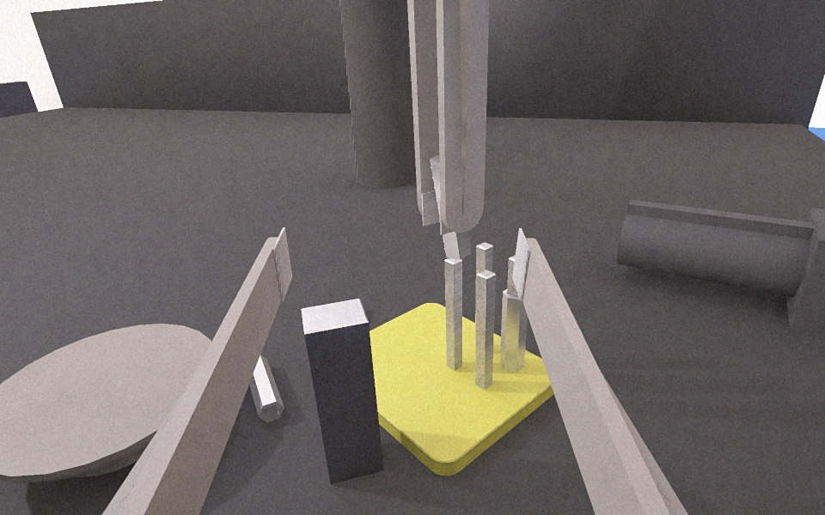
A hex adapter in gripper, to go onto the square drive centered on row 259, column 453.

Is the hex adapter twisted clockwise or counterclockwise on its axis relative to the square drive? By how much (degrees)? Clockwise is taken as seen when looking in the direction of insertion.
Clockwise, 9°
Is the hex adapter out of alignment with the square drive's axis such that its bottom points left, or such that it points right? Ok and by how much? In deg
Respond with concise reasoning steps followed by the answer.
Bottom at [458, 252]
10 mm back along its center line: [455, 233]
If it were straight, that would be at [458, 231]
The difference has a component of 2.7 px left
At about 2.27 px/mm, that's 2.7 / 2.27 = 1.2 mm
Its tail end leans asin(1.2 / 10) = 7° that way, so its bottom points right
Answer: Right, 7°
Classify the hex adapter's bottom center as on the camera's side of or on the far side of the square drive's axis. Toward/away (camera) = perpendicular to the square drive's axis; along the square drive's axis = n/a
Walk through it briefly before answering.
Bottom at [458, 252], square drive at [453, 259]
Gap along the axis ≈ 9.5 mm
Pushed straight on, it lands at [458, 270]
Its miss has a component of 11.7 px towards the camera
Scale that way ≈ 0.95 px/mm
Offset = 11.7 / 0.95 = 12.3 mm
Answer: Camera's side
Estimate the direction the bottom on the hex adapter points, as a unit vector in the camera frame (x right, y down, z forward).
[0.18, 0.82, 0.54]
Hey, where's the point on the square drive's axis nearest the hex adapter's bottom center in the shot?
[453, 241]
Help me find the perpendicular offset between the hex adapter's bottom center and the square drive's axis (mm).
12.4 mm
